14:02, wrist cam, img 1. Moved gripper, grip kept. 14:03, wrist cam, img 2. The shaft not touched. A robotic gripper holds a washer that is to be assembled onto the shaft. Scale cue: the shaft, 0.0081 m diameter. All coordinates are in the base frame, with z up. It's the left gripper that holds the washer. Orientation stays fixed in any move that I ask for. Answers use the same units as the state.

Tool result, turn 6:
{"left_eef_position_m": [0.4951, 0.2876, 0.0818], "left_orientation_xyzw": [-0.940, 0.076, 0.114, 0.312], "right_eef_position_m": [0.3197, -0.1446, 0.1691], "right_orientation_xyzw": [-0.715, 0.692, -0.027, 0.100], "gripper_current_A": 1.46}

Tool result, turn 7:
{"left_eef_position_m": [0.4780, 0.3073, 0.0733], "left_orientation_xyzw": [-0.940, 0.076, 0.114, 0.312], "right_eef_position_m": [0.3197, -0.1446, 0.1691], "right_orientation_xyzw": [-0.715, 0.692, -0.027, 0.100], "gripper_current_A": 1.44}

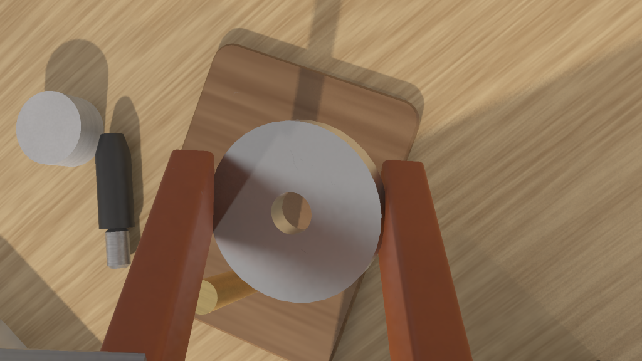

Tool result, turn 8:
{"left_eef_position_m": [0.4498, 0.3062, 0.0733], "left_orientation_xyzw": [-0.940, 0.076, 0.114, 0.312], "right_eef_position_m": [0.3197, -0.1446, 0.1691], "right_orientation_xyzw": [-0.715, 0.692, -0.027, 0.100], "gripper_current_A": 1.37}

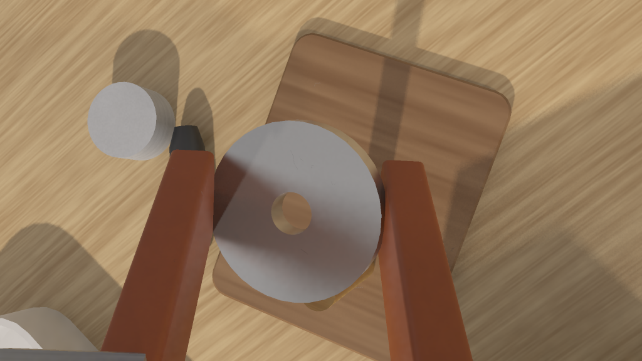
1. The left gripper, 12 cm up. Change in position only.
[0.0000, 0.0000, 0.1200]
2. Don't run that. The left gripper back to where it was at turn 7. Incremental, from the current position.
[0.0282, 0.0011, 0.0000]
